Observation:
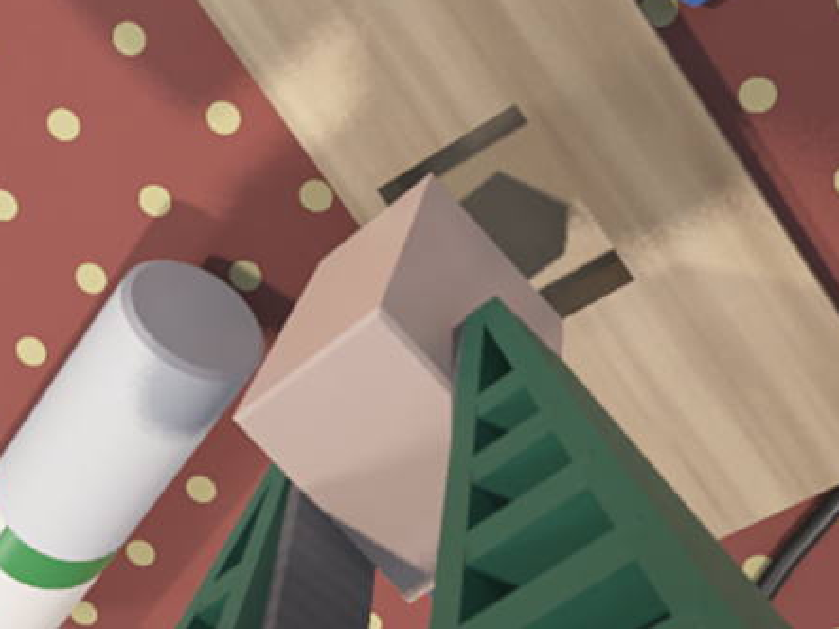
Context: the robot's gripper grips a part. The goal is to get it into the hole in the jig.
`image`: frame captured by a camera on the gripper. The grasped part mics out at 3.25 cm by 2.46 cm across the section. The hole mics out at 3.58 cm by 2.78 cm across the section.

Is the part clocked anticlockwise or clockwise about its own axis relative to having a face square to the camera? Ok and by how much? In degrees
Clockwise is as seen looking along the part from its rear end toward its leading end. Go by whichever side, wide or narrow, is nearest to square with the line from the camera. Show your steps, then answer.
Across its leading end, its midline runs from (379, 219) to (503, 355)
Square to the camera, that would run from (351, 262) to (533, 314)
So it's rolled about 35° clockwise
Answer: Clockwise, 35°
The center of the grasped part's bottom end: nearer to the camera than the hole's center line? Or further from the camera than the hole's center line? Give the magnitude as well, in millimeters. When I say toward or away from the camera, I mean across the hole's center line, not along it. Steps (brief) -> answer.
Leading end at (441, 288), hole at (504, 234)
Gap along the axis ≈ 4.1 mm
Pushed straight in, it lands at (444, 277)
Its miss has a component of 55.1 px further from the camera
Scale that way ≈ 5.48 px/mm
Offset = 55.1 / 5.48 = 10.1 mm
Answer: Further, 10.1 mm
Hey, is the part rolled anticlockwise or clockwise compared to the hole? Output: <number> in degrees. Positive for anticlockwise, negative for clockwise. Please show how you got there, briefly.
Across its leading end, its midline runs from (379, 219) to (503, 355)
Matched to the hole, that would run from (388, 213) to (494, 361)
So it's rolled about 7° anticlockwise
Answer: 7
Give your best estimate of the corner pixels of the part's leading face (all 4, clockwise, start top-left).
(328, 259), (431, 177), (556, 317), (451, 392)
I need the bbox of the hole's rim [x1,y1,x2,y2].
[375, 103, 635, 356]
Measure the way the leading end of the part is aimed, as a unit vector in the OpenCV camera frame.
[0.13, -0.24, 0.96]
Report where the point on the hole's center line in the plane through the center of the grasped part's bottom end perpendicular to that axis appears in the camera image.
(503, 244)
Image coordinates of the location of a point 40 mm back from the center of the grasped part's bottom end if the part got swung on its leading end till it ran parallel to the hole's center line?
(401, 434)
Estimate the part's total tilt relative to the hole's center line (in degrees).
0°
